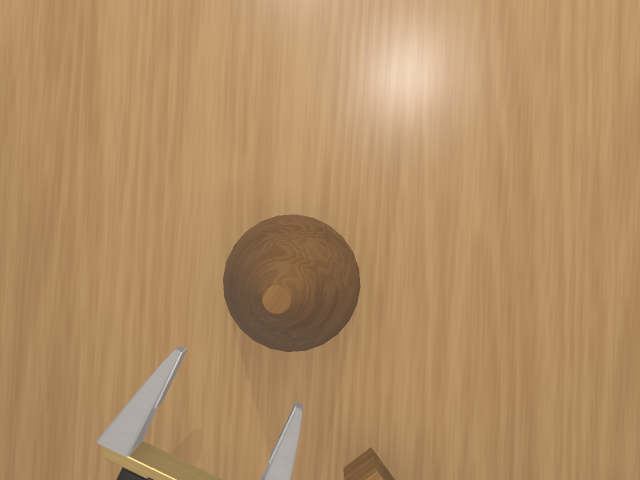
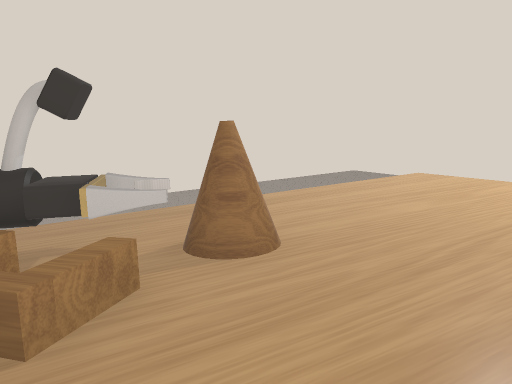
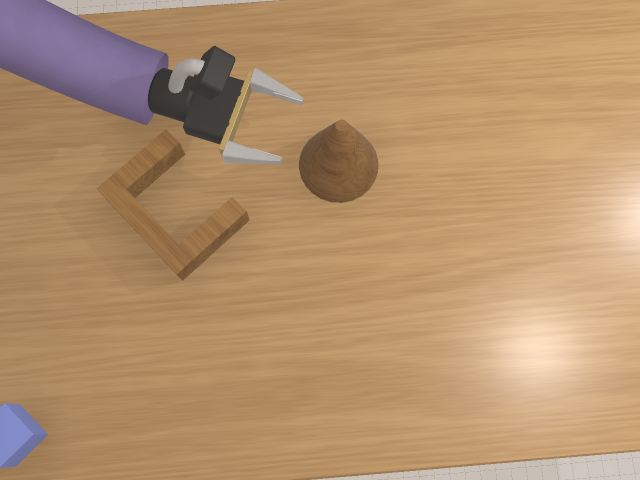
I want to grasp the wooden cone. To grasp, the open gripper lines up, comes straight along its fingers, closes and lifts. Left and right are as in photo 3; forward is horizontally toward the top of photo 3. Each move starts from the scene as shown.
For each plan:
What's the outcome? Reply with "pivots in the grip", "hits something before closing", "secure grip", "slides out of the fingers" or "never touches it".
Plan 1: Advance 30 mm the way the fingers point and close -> slides out of the fingers
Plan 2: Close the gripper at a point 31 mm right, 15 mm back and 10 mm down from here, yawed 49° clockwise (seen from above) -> hits something before closing
